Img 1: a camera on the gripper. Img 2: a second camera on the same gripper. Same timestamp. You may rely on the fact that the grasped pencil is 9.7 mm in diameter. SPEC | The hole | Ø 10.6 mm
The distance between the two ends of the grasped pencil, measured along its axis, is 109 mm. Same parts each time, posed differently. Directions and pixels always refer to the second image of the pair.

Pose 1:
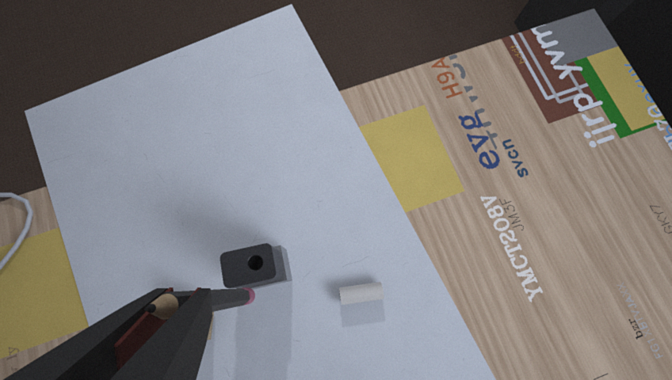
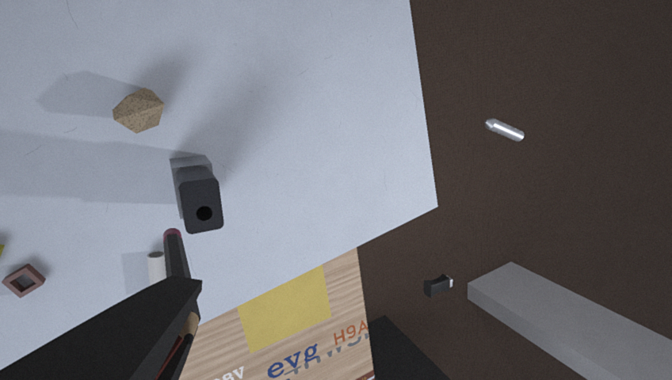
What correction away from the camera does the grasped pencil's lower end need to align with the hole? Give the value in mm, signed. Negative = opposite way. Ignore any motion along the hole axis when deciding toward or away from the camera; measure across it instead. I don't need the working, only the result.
3.5

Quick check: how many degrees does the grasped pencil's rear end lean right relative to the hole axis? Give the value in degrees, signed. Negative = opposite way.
0.7
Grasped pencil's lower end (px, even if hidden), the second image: (172,235)
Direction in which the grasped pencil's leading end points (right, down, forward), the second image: [-0.44, -0.21, 0.87]

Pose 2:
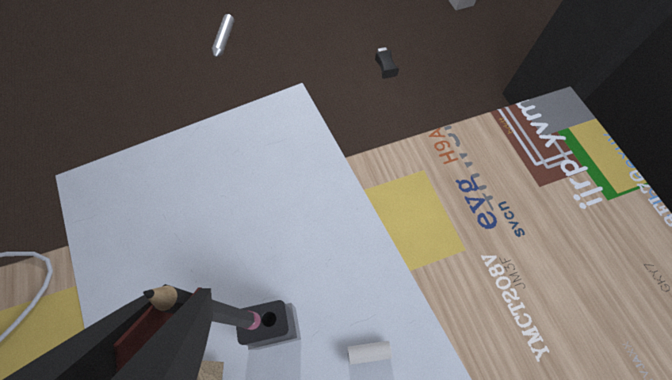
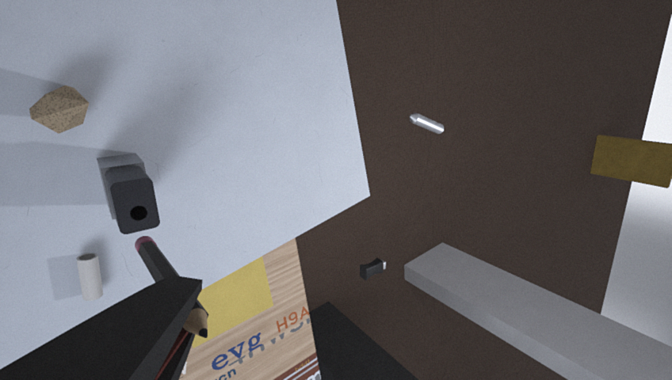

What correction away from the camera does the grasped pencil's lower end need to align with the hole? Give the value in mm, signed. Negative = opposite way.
2.2

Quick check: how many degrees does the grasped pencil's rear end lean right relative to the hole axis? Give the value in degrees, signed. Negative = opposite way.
2.7
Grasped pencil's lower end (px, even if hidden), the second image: (144,243)
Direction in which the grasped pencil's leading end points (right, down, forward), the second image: [-0.60, -0.16, 0.79]
